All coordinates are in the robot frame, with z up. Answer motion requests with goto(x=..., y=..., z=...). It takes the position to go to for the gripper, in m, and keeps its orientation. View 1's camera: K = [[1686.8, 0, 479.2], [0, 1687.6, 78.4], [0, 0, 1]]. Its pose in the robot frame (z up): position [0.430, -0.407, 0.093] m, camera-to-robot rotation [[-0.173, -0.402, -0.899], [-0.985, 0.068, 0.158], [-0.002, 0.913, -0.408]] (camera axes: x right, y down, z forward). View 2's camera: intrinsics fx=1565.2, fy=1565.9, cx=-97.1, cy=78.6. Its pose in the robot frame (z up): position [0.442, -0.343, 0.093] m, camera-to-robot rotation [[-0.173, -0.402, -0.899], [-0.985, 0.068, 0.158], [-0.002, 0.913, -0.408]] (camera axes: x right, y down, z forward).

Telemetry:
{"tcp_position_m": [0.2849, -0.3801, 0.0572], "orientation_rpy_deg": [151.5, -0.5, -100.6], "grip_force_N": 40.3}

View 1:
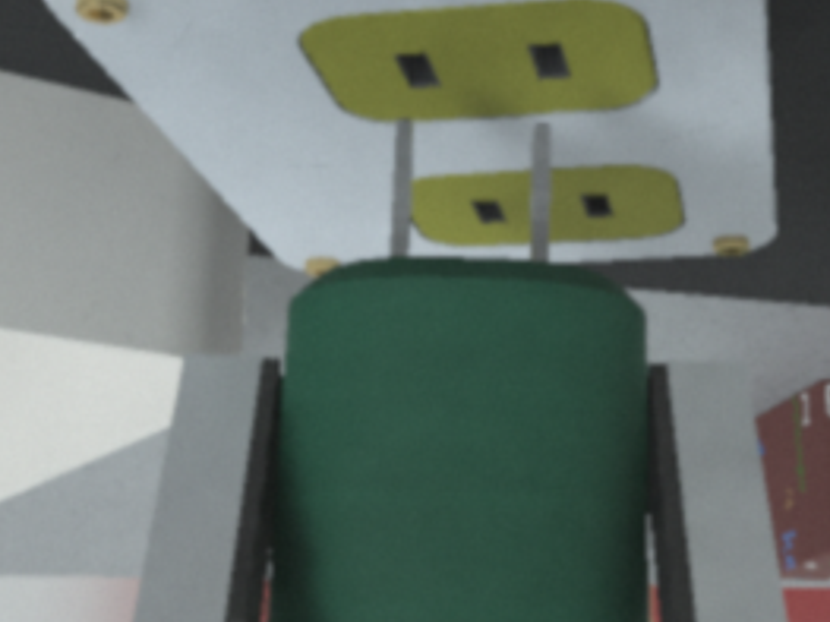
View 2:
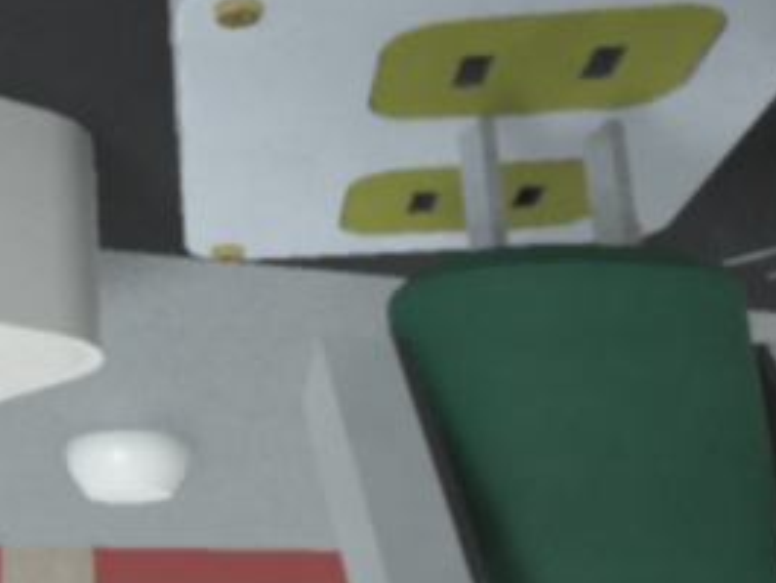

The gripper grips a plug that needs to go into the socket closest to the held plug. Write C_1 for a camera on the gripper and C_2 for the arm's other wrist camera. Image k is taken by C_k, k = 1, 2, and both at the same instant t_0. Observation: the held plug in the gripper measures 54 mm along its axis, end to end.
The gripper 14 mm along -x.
goto(x=0.2709, y=-0.3801, z=0.0572)
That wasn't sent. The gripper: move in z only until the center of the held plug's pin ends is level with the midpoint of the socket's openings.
goto(x=0.2849, y=-0.3801, z=0.0507)
